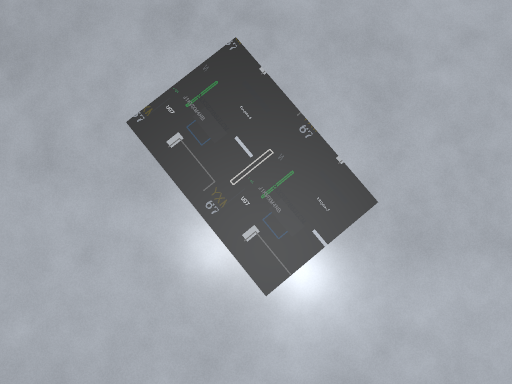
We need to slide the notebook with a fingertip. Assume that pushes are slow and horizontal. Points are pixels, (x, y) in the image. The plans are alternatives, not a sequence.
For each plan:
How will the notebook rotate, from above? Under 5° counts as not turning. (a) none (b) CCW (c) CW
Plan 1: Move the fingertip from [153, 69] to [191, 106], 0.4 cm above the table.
a
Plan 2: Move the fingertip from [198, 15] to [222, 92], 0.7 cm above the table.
a
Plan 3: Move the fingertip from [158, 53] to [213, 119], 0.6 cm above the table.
a
